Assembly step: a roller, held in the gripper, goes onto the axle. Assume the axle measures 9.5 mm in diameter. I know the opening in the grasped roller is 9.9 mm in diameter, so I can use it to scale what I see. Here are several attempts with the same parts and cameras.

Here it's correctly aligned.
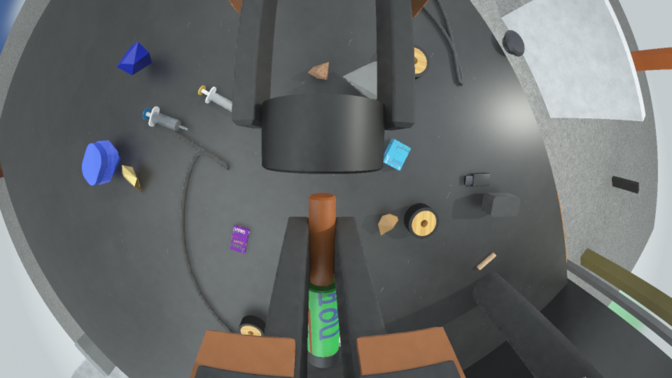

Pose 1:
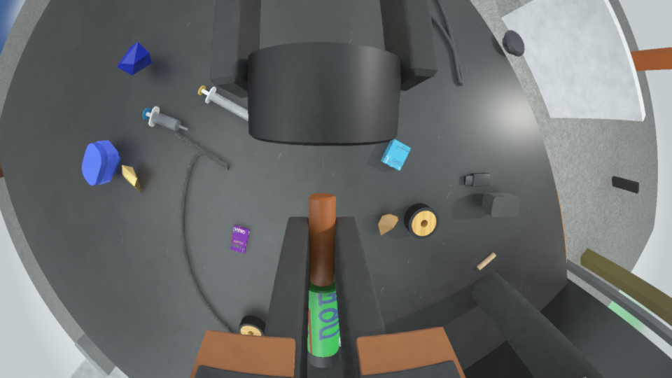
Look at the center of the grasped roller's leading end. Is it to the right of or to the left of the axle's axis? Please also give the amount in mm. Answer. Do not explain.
Left, 0.1 mm
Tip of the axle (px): [322, 195]
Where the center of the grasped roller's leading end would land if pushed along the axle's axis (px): [321, 205]
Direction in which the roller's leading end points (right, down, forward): [-0.03, 0.93, 0.36]
